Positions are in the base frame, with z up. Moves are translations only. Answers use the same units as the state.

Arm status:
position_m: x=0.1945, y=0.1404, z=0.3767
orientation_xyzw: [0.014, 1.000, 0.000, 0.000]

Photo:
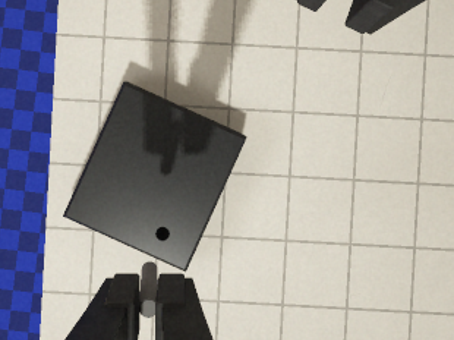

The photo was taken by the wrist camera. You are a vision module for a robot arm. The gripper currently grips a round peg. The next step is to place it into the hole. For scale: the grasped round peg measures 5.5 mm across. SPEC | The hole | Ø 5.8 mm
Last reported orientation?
[0.014, 1.000, 0.000, 0.000]
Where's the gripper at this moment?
x=0.1945, y=0.1404, z=0.3767
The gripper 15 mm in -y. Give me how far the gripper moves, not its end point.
x=0.0000, y=-0.0150, z=0.0000
